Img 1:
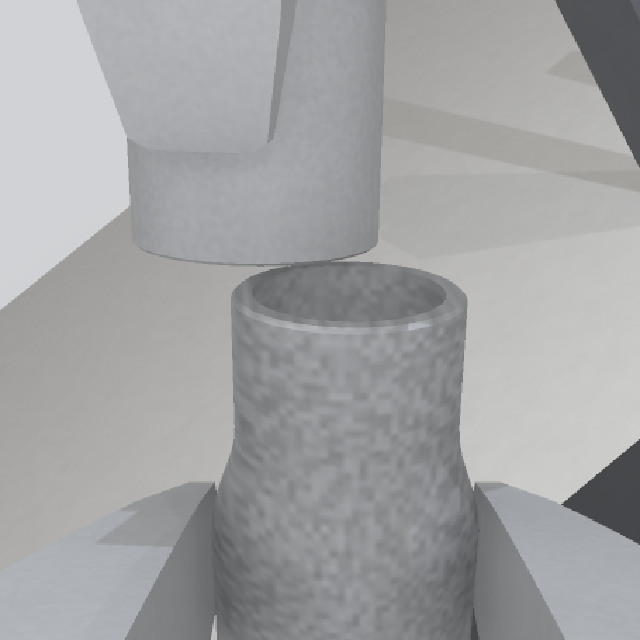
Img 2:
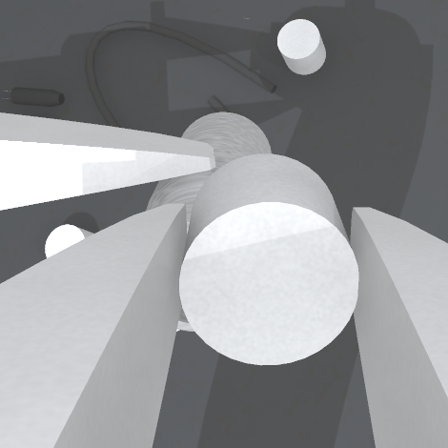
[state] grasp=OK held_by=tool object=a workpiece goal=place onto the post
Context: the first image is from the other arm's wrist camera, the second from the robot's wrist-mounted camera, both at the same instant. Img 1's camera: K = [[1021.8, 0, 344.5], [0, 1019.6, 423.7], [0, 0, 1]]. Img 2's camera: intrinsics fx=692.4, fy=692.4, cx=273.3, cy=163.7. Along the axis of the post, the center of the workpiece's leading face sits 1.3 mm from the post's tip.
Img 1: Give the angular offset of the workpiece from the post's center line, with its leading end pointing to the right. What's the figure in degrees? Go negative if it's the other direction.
-1
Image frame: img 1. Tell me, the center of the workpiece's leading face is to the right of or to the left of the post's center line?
left
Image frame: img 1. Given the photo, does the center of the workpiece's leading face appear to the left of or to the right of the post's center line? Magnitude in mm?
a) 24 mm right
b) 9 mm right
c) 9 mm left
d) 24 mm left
c
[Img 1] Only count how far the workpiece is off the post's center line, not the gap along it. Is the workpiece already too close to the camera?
No
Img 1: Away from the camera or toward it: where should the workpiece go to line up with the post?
Toward it
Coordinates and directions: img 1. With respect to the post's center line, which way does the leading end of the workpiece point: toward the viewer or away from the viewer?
toward
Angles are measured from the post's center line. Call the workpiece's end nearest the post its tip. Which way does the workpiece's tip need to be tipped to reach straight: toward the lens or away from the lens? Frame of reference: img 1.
Away from the lens, by 3°.
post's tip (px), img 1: [349, 291]
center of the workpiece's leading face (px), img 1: [256, 240]
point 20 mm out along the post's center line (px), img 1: [353, 66]
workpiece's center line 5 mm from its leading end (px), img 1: [255, 192]
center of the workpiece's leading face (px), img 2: [264, 223]
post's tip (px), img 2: [195, 279]
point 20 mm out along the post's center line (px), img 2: [180, 338]
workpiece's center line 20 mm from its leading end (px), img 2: [268, 274]
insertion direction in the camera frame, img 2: [0.00, -0.29, 0.96]
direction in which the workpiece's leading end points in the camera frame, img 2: [-0.05, -0.29, 0.95]
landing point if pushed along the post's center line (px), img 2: [264, 220]
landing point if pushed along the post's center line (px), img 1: [256, 252]
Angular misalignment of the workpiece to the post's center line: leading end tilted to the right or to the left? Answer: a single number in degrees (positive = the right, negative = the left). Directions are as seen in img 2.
-3
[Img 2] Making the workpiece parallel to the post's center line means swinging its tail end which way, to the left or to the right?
left
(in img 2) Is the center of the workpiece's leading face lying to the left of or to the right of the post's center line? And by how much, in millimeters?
right, 11 mm
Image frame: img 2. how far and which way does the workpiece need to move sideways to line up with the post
11 mm left
